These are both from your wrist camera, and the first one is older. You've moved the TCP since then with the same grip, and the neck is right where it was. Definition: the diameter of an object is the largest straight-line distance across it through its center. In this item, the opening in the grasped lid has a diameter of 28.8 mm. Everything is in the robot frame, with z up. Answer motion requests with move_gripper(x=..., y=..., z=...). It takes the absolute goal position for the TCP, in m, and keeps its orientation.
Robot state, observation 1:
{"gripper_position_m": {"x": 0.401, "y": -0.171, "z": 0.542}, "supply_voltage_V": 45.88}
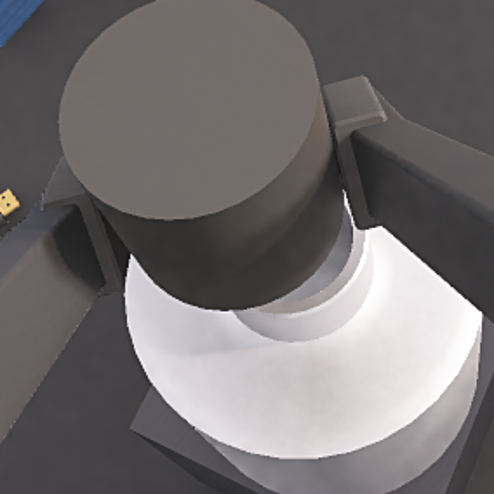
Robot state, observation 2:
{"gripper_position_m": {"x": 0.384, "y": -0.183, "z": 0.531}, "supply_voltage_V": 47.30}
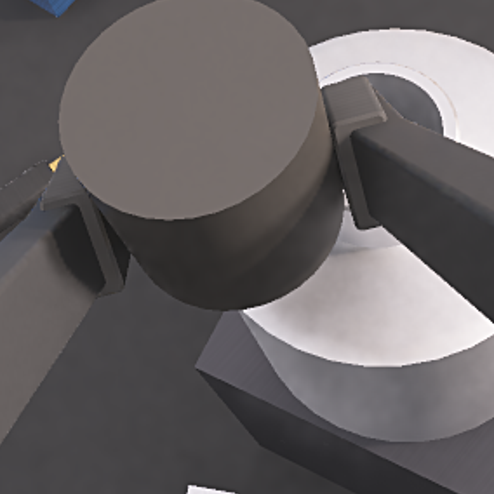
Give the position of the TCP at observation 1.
{"x": 0.401, "y": -0.171, "z": 0.542}
